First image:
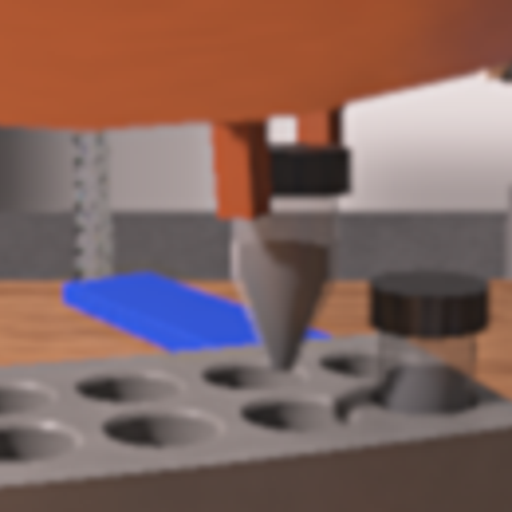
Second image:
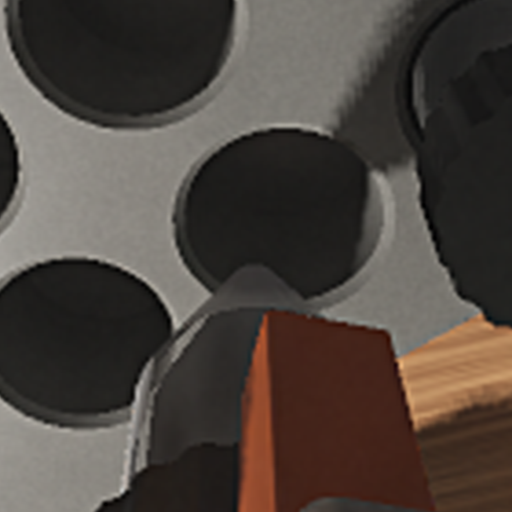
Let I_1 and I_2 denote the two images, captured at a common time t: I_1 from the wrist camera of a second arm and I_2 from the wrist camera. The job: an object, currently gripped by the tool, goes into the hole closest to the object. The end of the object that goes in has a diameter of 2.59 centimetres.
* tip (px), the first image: (281, 368)
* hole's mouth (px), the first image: (299, 412)
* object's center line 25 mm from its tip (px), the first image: (284, 271)
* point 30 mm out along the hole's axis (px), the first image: (300, 298)
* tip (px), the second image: (253, 286)
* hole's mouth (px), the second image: (284, 223)
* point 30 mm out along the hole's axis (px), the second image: (294, 371)
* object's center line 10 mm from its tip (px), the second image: (255, 334)
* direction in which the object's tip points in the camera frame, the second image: [-0.02, -0.32, 0.95]
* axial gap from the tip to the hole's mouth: 12 mm
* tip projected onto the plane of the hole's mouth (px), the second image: (253, 235)
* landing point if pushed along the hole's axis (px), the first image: (281, 413)
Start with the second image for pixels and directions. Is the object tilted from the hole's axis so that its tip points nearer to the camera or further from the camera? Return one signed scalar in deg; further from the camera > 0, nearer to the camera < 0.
+2
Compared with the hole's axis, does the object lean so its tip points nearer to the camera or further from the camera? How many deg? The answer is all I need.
2° further
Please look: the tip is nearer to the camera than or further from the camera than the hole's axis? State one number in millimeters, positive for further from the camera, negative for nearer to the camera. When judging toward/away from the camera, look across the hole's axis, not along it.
+2
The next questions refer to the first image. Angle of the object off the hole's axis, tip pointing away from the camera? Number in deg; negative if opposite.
-2
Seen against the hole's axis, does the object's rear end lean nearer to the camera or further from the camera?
further
